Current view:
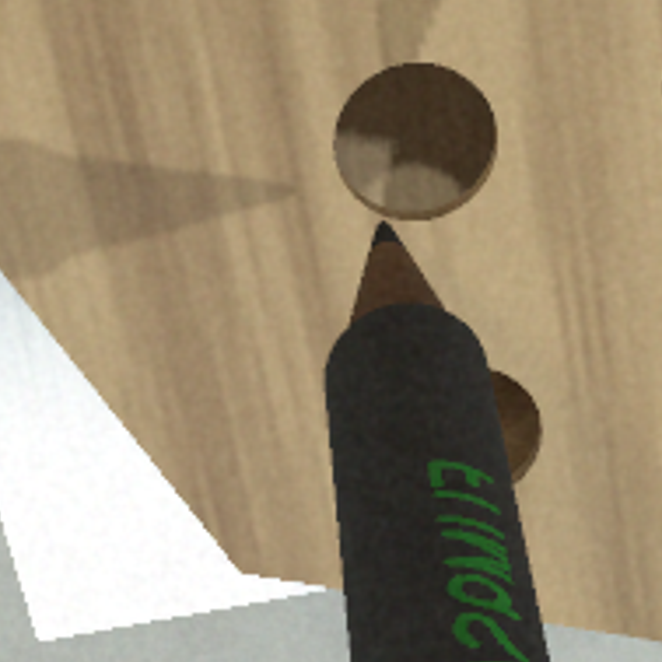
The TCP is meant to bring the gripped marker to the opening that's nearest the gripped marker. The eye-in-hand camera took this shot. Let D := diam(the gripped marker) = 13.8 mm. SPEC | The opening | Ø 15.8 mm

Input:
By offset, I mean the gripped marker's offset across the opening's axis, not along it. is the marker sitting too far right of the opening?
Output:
no
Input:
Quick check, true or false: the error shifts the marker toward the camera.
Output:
False
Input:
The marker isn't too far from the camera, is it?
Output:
Yes, it is.
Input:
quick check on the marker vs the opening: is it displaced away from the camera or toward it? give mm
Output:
away from the camera, 3 mm
